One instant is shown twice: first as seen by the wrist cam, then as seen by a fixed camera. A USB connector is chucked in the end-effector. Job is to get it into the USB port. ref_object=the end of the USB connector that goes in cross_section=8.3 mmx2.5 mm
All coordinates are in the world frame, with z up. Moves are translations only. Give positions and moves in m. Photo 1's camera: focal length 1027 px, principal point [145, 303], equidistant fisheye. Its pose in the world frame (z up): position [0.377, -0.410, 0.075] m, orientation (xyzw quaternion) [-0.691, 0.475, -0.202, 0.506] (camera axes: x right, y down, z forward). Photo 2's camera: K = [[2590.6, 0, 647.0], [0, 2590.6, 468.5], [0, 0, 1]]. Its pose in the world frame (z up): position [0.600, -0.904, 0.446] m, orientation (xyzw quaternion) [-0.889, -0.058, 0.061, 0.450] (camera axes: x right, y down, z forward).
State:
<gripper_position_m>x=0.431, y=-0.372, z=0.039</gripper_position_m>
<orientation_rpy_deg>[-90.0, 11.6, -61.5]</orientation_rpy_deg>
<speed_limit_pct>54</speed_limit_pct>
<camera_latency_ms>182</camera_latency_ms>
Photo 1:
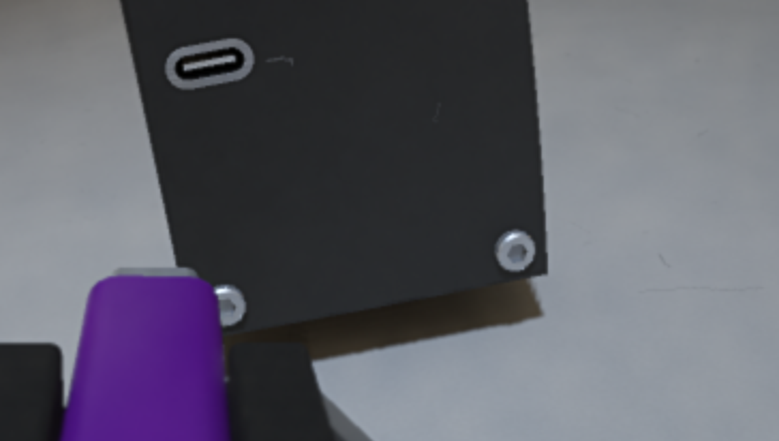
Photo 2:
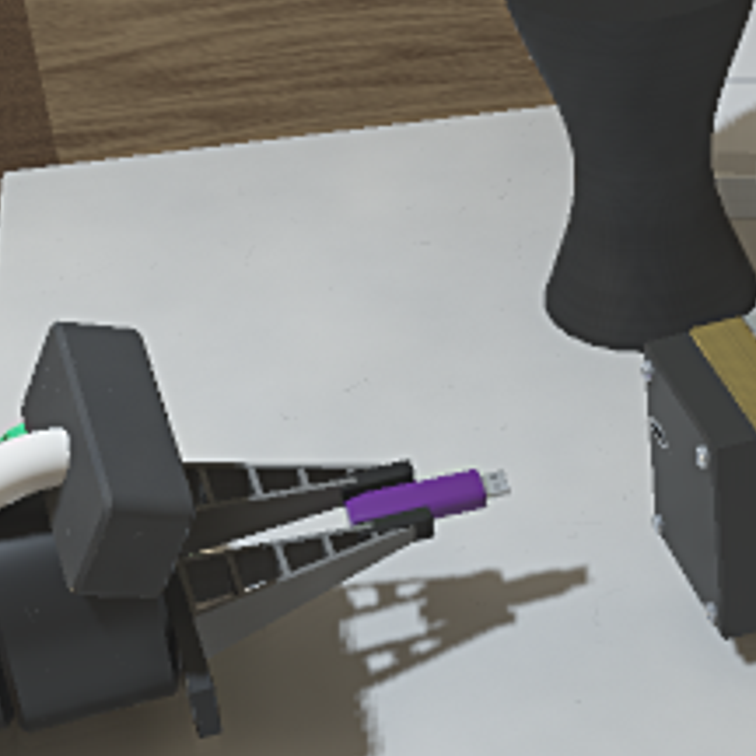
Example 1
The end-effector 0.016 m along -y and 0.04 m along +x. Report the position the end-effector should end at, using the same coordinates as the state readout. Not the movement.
x=0.471, y=-0.388, z=0.039
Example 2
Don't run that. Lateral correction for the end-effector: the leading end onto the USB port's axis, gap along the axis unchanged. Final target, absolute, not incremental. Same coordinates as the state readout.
x=0.436, y=-0.381, z=0.050
